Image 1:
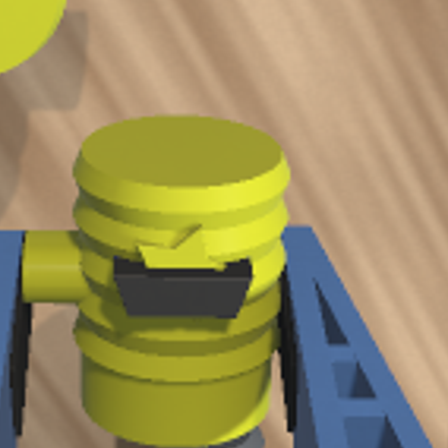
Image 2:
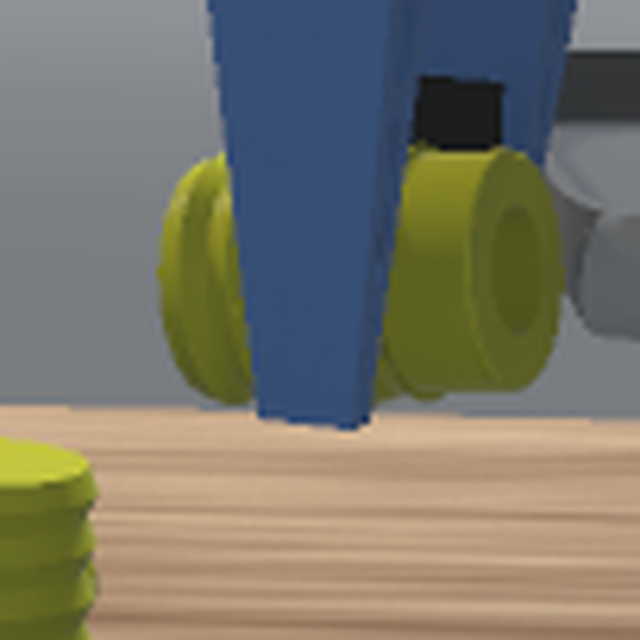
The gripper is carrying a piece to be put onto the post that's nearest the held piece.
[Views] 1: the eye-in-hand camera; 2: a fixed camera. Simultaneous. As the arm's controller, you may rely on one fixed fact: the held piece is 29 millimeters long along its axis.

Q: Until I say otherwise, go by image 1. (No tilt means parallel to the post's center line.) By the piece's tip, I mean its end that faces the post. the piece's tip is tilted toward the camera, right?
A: yes
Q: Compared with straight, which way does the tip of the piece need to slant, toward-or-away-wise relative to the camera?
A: Away from the camera
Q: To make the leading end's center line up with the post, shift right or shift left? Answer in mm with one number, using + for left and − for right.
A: -4.5
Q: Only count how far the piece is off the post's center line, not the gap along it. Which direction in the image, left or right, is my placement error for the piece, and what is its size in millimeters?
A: Left, 4.5 mm
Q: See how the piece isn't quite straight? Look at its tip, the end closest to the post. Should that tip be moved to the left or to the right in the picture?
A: Right
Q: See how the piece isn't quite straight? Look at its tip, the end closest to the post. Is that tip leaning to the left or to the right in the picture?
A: Left
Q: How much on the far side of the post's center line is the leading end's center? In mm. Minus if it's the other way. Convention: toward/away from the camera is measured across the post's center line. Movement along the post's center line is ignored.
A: -0.6
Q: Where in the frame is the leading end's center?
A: (175, 400)
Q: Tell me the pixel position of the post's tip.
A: (216, 429)
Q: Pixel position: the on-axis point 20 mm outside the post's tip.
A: (218, 277)
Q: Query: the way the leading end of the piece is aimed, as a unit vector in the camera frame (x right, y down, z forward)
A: [-0.02, 0.91, 0.42]
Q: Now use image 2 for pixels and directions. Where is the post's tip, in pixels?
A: (586, 272)
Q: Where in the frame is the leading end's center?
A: (517, 270)
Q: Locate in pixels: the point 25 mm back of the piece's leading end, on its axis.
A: (251, 278)
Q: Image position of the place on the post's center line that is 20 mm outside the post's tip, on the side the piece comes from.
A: (368, 249)
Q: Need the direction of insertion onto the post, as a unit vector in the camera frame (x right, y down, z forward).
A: [0.87, 0.12, -0.48]
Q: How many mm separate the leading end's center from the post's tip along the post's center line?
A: 4.5 mm
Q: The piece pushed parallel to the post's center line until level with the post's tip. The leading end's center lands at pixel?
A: (567, 275)
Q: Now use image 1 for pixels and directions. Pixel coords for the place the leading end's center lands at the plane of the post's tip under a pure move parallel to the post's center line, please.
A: (175, 432)
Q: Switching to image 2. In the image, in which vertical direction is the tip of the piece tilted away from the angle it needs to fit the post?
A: Up
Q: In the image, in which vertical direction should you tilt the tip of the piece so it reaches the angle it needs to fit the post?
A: Down
